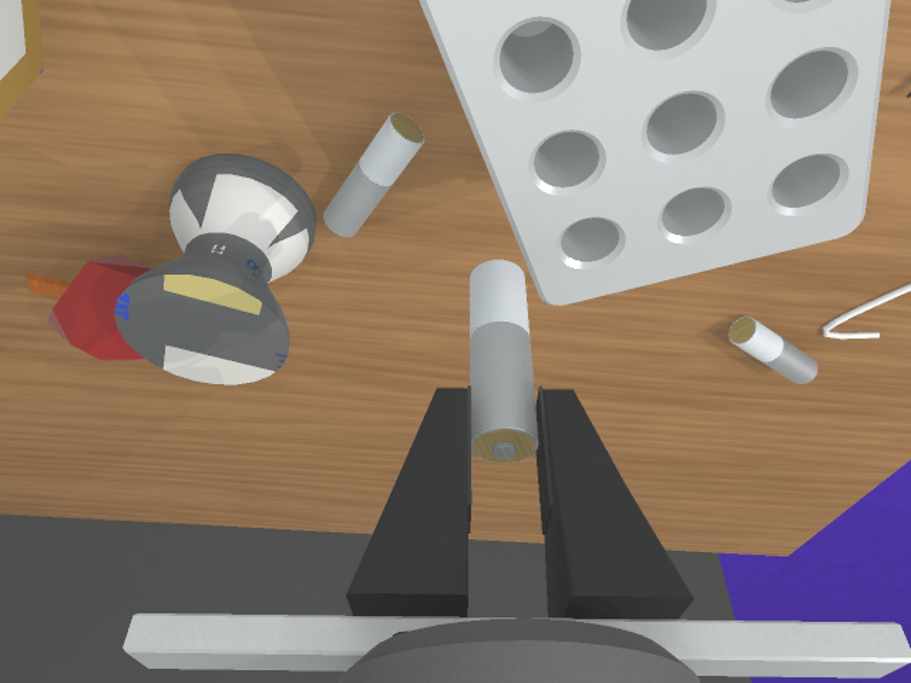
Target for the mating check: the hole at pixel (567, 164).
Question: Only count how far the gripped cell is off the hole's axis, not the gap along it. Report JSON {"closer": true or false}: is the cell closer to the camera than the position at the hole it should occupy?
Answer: {"closer": false}
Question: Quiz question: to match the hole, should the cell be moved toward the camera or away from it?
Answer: Toward it
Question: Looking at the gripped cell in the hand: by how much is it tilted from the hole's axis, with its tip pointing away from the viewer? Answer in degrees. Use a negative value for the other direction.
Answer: 0.0
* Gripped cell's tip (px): (497, 279)
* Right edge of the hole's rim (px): (599, 160)
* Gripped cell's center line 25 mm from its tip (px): (500, 354)
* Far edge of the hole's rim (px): (568, 190)
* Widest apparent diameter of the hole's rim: 66 px
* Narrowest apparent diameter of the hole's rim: 54 px
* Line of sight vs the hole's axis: 35.3°
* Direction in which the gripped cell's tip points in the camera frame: [0.01, -0.76, 0.65]
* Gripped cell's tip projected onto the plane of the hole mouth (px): (496, 260)
